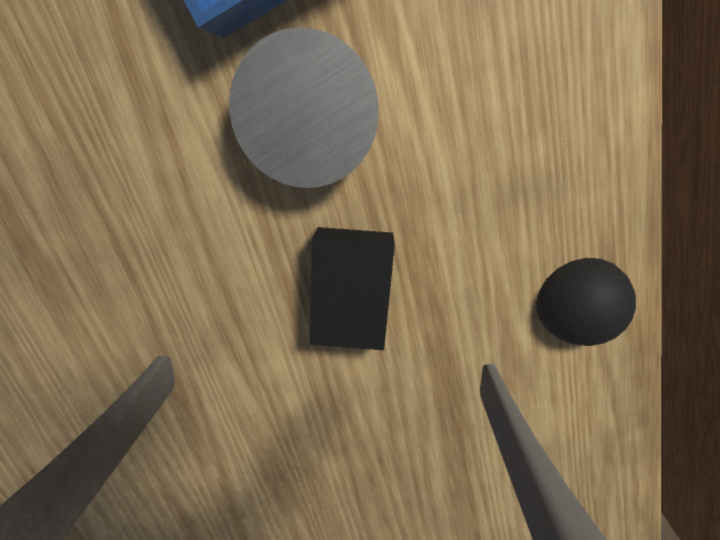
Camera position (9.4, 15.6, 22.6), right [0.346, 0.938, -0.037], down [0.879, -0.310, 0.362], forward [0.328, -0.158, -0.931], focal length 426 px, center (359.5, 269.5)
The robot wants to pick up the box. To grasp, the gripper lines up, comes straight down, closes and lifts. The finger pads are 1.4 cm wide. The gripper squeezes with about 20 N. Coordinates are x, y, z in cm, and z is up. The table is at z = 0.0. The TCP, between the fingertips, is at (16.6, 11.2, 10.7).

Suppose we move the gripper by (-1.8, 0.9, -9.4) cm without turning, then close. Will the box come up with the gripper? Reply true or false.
true

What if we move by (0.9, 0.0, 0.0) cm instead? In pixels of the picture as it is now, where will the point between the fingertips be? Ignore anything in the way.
(335, 397)

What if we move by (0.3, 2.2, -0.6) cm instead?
(391, 353)
